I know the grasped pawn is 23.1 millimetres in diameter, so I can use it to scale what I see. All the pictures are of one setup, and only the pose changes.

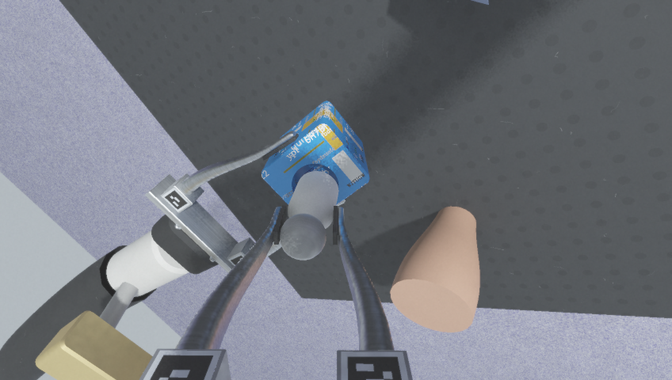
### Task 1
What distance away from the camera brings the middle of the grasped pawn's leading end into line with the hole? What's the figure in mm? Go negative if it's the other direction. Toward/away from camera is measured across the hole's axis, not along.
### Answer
0.5

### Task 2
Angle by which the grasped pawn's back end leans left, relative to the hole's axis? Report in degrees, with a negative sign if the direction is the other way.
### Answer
5
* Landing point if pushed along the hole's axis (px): (318, 185)
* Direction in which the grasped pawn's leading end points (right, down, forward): [0.11, -0.48, 0.87]

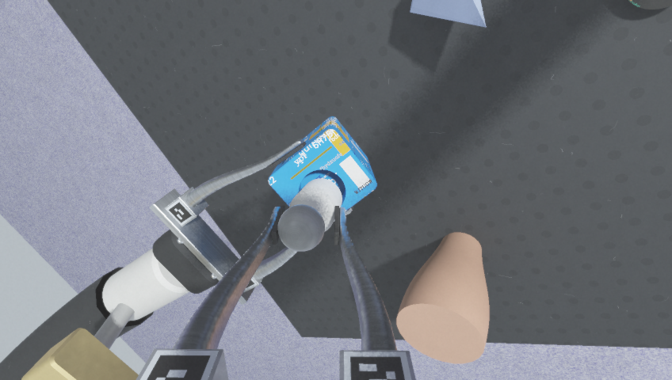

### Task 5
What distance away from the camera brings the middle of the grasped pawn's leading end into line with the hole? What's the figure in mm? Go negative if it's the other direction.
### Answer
-2.3

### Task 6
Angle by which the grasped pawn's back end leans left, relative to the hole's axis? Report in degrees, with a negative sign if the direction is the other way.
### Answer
10
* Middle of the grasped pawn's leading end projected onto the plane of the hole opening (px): (322, 196)
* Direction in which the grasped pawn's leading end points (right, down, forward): [0.17, -0.28, 0.95]

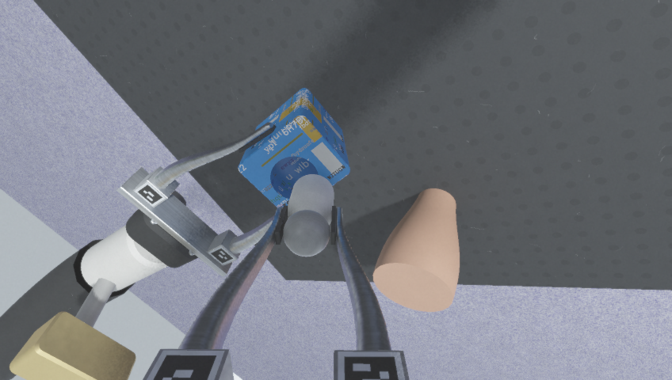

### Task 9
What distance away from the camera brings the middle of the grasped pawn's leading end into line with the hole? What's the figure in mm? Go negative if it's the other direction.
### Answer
-6.5

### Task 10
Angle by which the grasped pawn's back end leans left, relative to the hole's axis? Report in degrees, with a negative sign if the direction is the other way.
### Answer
4
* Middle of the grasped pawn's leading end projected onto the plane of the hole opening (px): (313, 190)
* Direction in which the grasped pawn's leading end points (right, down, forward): [0.01, -0.39, 0.92]

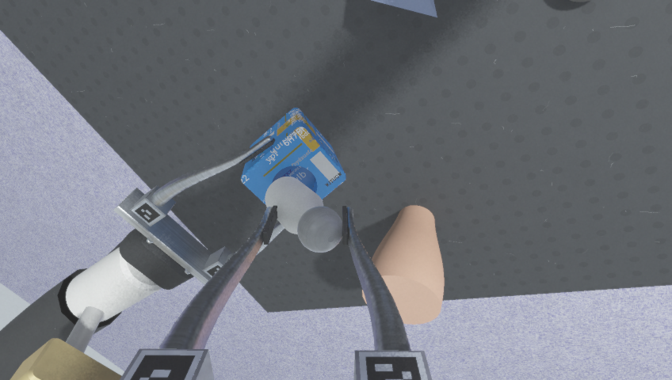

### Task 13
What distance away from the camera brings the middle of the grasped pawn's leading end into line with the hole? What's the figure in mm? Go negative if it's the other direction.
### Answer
0.8

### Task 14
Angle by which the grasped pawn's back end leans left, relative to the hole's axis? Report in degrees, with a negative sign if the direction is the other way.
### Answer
-20
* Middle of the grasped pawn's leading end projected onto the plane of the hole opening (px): (284, 186)
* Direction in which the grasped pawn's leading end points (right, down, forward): [-0.48, -0.33, 0.81]

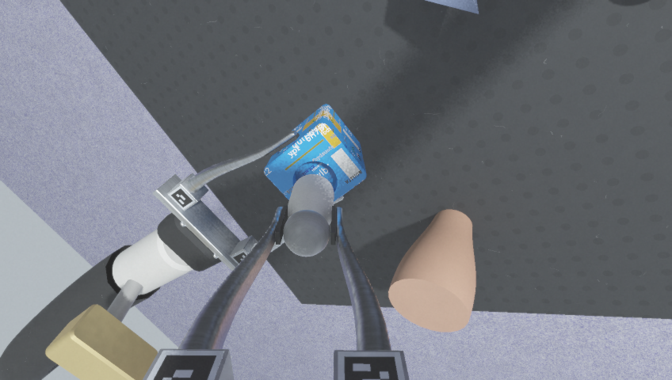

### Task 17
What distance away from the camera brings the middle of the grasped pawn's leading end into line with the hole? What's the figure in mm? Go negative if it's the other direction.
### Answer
0.0

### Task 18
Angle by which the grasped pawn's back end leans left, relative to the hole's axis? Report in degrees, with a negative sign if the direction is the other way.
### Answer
0
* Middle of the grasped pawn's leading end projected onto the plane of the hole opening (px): (314, 182)
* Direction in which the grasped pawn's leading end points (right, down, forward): [0.01, -0.39, 0.92]

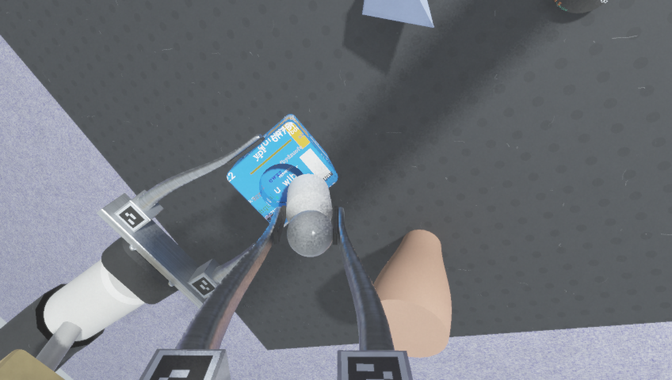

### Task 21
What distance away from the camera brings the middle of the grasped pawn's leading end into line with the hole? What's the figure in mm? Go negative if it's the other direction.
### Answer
-2.9

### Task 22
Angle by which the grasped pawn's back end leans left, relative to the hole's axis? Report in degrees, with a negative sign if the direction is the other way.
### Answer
1
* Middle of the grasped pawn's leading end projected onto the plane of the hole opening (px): (308, 191)
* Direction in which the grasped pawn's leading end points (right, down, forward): [-0.09, -0.40, 0.91]

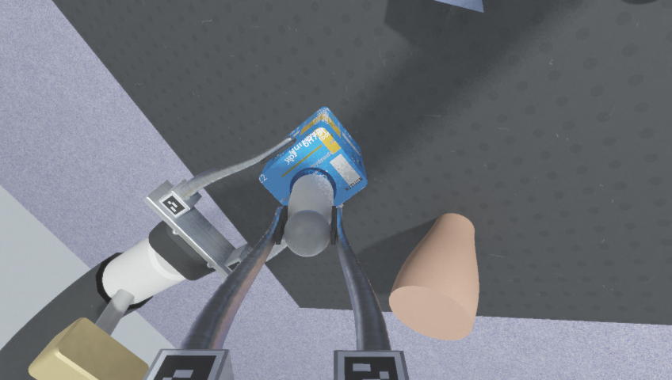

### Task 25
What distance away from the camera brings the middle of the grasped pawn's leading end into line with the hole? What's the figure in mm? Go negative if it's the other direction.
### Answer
-0.2

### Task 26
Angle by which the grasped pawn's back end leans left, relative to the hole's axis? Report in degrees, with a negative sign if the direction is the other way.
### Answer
0
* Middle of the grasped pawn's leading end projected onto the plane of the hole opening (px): (313, 189)
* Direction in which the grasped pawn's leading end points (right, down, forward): [-0.01, -0.39, 0.92]

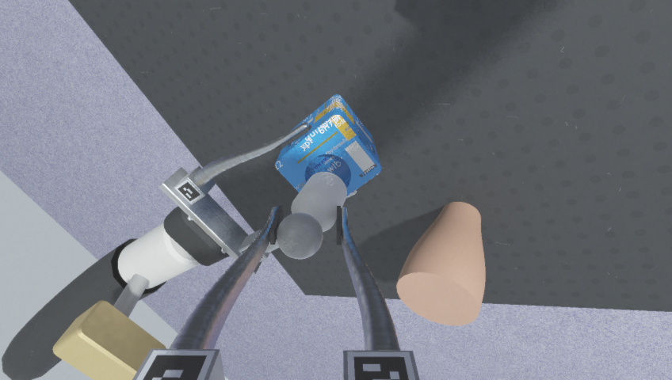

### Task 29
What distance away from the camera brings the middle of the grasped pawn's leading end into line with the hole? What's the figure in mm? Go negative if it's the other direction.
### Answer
-3.5

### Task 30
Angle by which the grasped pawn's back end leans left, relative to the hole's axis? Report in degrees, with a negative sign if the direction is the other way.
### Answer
14
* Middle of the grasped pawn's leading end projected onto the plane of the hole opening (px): (327, 181)
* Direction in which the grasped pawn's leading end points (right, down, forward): [0.25, -0.47, 0.85]
